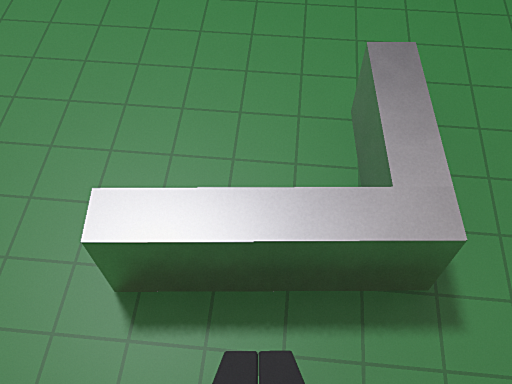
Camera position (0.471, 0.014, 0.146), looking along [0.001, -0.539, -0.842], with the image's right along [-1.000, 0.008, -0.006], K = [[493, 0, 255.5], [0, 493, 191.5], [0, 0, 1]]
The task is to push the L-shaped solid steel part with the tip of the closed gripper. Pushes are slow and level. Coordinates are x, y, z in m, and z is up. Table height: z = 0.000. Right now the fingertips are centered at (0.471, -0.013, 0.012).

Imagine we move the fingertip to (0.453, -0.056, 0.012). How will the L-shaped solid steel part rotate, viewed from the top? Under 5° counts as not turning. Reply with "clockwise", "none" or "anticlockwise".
none
